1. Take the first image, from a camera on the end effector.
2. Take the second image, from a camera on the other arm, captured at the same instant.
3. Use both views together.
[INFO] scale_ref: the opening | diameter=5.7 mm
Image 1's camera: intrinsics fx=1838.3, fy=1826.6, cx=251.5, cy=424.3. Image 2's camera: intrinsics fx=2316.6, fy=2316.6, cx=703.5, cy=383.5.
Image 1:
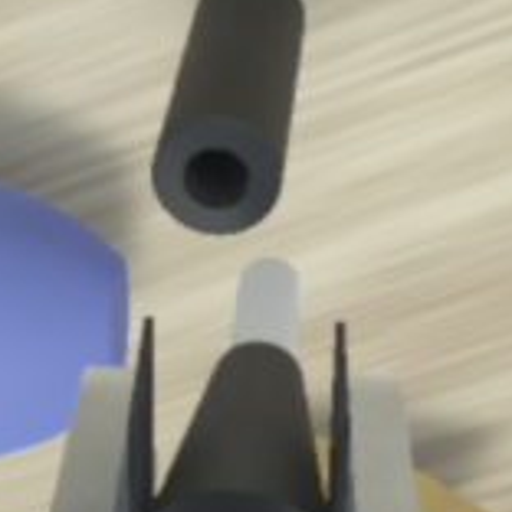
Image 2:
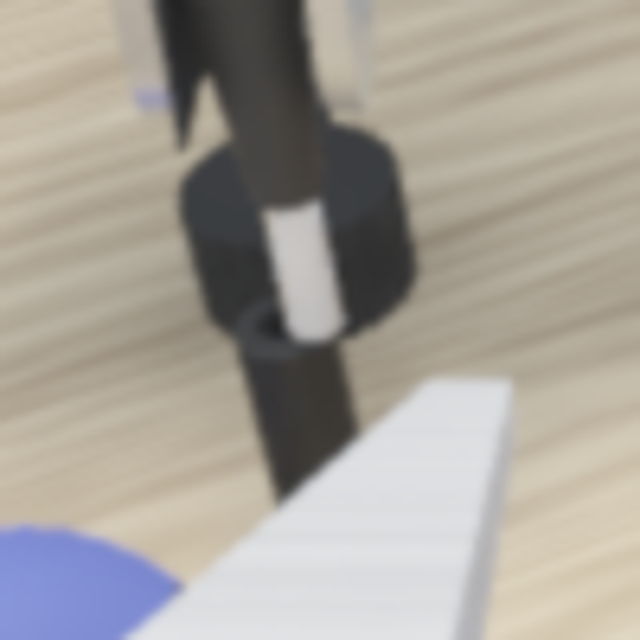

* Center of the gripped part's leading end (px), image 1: (270, 284)
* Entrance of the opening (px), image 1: (216, 178)
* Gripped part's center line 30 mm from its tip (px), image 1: (246, 479)
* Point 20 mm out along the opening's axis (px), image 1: (191, 295)
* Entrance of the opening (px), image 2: (282, 323)
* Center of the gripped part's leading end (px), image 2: (315, 325)
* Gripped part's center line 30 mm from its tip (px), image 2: (263, 71)
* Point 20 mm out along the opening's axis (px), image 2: (245, 168)
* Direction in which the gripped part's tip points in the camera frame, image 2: [0.06, 0.79, 0.61]
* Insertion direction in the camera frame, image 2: [0.07, 0.77, 0.64]
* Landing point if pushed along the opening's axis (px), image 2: (324, 361)
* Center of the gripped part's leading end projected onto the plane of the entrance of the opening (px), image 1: (274, 257)
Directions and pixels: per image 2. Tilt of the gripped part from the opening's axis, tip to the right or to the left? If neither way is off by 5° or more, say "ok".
ok
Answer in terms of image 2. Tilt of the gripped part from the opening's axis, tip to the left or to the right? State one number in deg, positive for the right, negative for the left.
-1
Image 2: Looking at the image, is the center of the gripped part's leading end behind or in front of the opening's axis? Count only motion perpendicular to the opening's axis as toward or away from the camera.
In front
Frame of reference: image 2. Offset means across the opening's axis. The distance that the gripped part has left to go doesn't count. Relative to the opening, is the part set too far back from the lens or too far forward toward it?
Too far forward toward the lens, 8 mm.
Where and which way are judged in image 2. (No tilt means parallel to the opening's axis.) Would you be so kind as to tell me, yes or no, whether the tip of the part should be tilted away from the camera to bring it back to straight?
Yes
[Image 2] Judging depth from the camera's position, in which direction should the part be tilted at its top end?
Toward the camera's position
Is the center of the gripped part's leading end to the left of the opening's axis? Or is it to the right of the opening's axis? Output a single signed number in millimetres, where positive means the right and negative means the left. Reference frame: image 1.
+6
